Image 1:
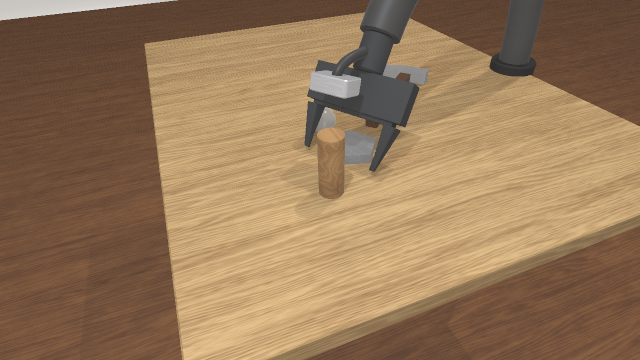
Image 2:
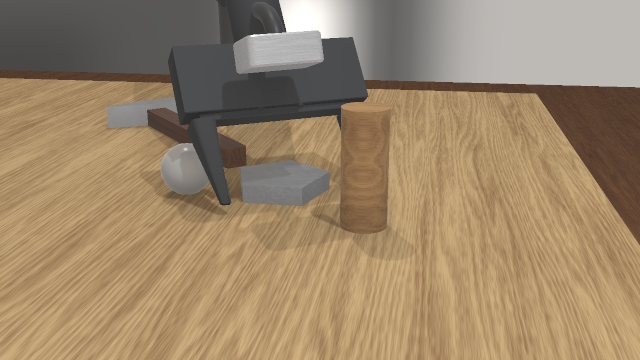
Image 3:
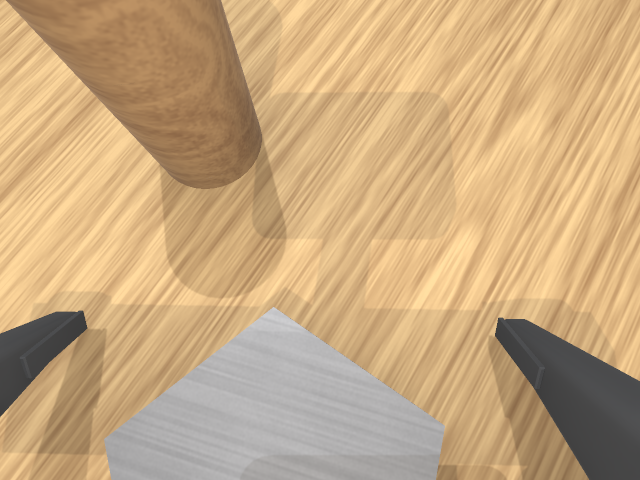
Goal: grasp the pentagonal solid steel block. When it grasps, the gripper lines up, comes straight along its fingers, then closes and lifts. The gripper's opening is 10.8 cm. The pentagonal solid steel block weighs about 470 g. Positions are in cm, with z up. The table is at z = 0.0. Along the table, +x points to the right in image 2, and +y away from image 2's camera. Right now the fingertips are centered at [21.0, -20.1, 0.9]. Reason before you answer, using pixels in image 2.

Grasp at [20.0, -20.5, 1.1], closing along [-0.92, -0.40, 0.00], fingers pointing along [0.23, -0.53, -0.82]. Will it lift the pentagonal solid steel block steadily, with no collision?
Open fingertips: [216, 202] and [345, 184]
Their height above the table: 1.1 cm
Way in: clear.
The fingers overlap it by 0.7 cm from their tips.
They meet a corner or a slope.
That's too steep for friction to hold.
Answer: No
